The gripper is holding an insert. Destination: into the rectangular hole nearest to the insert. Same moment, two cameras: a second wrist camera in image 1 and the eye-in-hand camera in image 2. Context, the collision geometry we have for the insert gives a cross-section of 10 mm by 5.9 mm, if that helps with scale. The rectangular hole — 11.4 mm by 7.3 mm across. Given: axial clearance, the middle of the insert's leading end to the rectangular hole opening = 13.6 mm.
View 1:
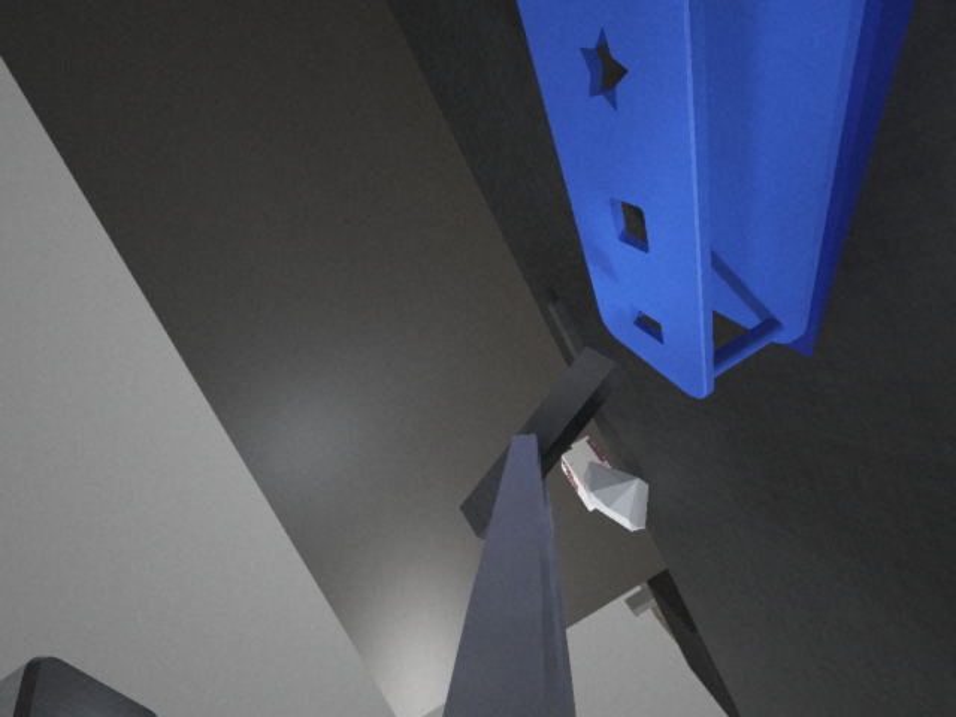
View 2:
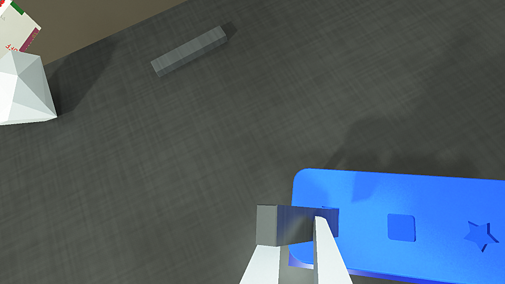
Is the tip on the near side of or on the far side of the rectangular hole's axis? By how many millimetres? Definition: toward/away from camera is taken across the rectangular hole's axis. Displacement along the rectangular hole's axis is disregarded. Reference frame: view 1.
near side, 2.1 mm
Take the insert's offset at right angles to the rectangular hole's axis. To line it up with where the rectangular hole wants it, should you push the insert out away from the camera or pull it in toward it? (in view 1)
Push out
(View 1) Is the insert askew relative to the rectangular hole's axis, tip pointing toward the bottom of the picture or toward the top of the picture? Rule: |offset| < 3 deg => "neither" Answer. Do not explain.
up
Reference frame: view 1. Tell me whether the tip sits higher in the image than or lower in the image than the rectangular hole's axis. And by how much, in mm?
lower, 2.1 mm
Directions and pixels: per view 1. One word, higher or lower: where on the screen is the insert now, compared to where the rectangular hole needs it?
lower
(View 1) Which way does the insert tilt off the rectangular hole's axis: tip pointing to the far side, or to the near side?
near side
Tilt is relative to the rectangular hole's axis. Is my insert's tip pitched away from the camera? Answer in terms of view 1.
No.
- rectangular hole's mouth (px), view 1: x=646, y=324
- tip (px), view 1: x=607, y=358
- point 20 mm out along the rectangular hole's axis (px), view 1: x=578, y=366
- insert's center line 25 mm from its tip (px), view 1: x=543, y=439
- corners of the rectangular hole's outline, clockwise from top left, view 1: x=629, y=303, x=661, y=324, x=664, y=345, x=633, y=324
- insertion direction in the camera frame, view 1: [0.85, -0.53, 0.03]
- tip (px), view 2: x=330, y=222
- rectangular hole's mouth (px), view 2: x=330, y=220
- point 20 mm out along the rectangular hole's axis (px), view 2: x=330, y=212
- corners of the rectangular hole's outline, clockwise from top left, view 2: x=321, y=206, x=339, y=207, x=338, y=235, x=320, y=233
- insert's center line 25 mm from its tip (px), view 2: x=306, y=223
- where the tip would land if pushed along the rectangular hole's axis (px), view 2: x=330, y=227
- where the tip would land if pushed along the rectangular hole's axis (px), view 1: x=654, y=329
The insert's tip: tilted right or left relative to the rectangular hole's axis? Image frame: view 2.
right
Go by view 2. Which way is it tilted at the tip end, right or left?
right
